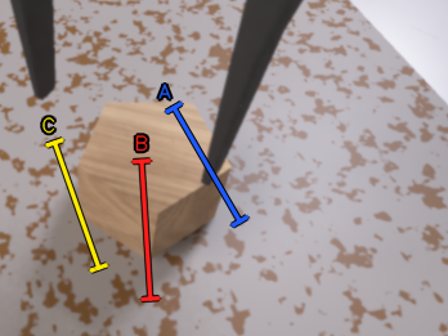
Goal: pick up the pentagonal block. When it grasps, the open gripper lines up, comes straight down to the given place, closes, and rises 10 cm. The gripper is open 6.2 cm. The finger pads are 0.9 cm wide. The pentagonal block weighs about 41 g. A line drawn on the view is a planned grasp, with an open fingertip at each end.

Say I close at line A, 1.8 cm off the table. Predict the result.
It's held firmly, and lifts cleanly.
